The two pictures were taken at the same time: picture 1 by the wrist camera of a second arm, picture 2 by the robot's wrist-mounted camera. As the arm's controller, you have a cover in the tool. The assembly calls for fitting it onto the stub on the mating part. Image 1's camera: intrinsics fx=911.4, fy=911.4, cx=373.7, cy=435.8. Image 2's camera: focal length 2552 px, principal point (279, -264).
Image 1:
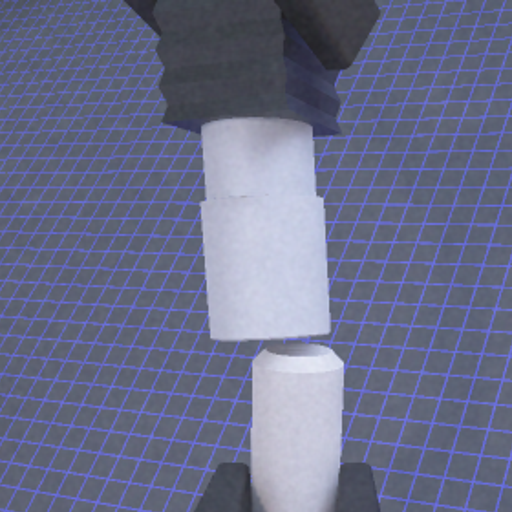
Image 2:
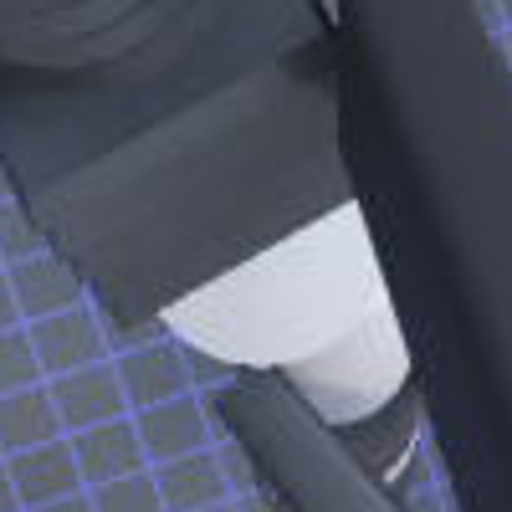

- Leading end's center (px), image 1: (270, 336)
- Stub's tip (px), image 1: (298, 349)
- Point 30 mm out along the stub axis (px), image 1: (303, 148)
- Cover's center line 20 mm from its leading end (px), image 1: (262, 205)
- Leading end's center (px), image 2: (267, 237)
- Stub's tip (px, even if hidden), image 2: (327, 216)
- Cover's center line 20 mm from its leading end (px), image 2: (211, 147)
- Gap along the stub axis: 2 mm
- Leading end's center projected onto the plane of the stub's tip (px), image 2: (267, 243)
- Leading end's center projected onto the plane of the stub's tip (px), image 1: (270, 346)
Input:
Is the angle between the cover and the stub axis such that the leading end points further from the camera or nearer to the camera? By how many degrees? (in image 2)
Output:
2° nearer
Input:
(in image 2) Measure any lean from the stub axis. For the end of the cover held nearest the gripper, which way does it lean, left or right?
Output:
left
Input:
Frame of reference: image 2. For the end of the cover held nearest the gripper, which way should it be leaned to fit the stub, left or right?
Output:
right
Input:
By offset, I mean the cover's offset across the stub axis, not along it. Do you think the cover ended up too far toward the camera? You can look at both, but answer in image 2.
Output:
Yes
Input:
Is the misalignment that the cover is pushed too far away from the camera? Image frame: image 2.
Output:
No
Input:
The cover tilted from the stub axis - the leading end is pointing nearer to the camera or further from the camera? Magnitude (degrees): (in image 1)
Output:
8° nearer
